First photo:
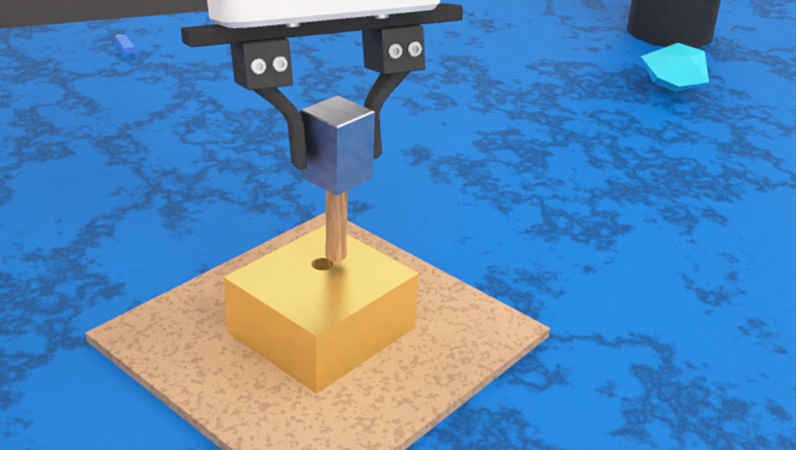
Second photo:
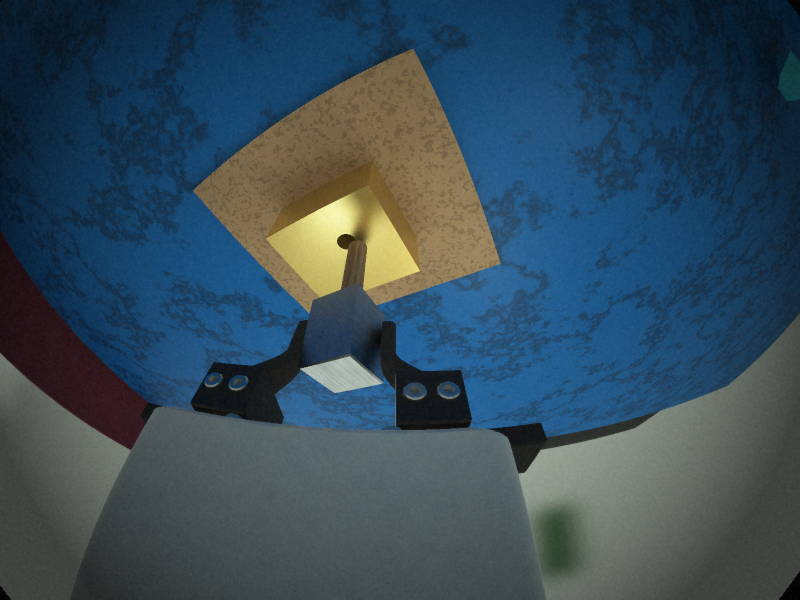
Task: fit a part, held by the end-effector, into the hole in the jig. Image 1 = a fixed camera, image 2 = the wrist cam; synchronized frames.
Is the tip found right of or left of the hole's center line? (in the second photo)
right
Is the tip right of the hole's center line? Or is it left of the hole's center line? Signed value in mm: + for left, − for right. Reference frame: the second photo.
-6
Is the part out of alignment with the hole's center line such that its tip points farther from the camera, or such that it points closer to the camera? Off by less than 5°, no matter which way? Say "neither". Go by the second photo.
neither
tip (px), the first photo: (336, 257)
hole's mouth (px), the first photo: (322, 264)
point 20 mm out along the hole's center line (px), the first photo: (322, 224)
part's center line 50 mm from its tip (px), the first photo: (336, 152)
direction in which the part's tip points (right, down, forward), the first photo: [-0.04, 0.85, 0.53]
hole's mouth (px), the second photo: (346, 241)
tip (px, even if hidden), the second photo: (358, 246)
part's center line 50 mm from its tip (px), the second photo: (346, 332)
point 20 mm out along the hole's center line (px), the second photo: (341, 269)
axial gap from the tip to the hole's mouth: 3 mm
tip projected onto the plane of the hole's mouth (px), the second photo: (358, 243)
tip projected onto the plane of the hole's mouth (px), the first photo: (336, 262)
